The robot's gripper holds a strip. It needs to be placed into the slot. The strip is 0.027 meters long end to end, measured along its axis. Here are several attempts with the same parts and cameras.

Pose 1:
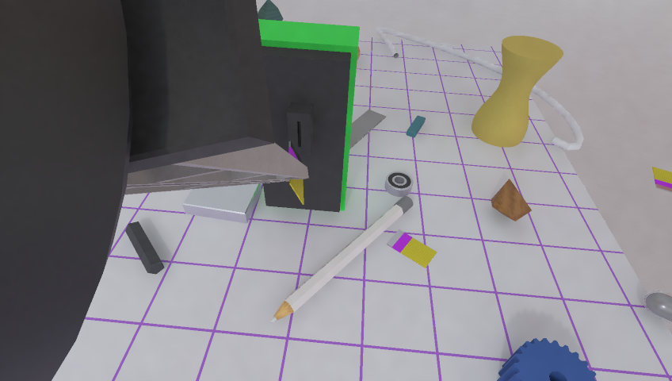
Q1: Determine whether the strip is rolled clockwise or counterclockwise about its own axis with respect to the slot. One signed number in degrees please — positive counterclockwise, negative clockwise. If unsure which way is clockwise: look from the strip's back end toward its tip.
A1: 21
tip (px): (296, 152)

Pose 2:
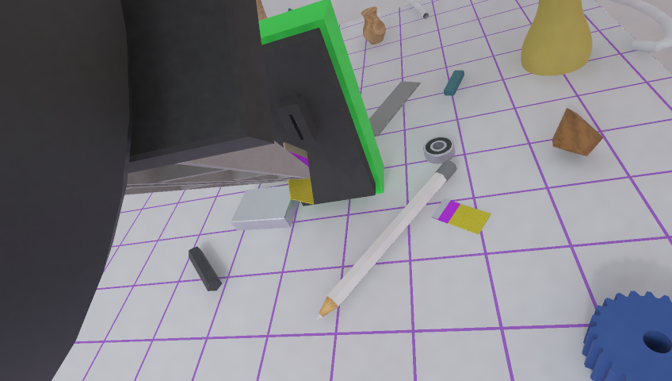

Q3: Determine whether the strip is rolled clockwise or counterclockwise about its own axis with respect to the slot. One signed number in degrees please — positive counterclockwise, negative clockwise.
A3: 21
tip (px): (295, 147)

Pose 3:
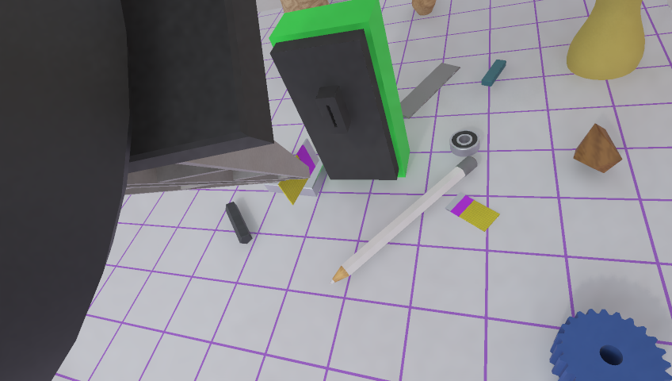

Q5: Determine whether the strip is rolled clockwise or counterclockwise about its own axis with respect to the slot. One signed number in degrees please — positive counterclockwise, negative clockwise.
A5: 2
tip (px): (312, 149)

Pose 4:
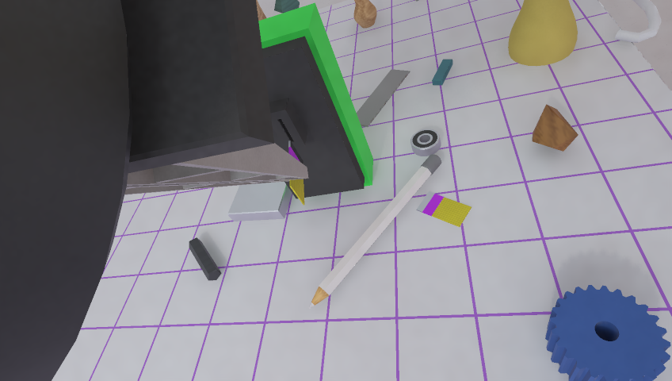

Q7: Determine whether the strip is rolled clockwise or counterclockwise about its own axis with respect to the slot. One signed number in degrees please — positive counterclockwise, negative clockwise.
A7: 0
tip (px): (295, 151)

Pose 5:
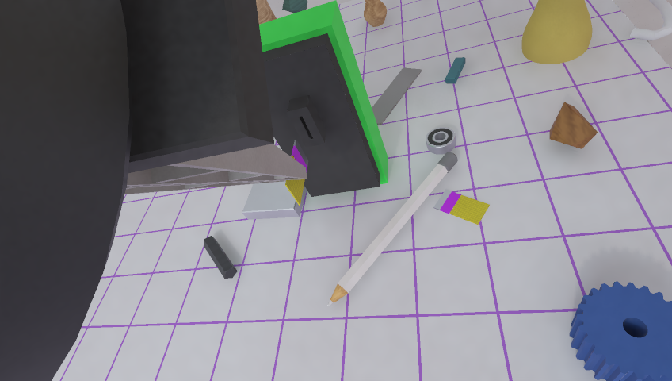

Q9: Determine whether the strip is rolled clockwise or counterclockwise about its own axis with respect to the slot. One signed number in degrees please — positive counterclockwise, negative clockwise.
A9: 0
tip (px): (301, 150)

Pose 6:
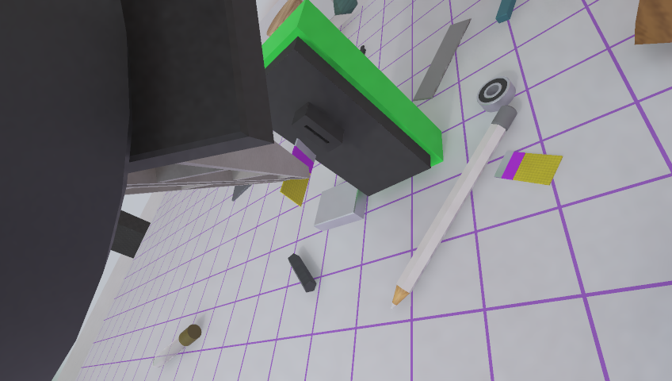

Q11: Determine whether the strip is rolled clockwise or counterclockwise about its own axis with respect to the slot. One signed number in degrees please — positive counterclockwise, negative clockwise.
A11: -16
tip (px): (306, 147)

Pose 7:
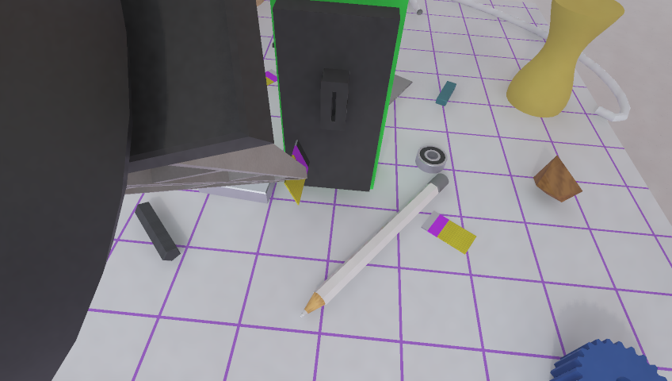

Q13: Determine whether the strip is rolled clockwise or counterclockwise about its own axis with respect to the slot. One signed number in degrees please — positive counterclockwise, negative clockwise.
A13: 21
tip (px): (303, 151)

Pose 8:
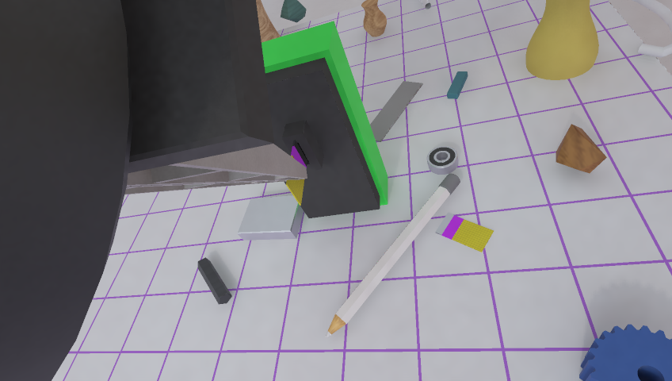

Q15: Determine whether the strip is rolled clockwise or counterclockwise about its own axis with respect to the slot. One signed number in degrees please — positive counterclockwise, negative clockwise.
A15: 0
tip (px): (300, 150)
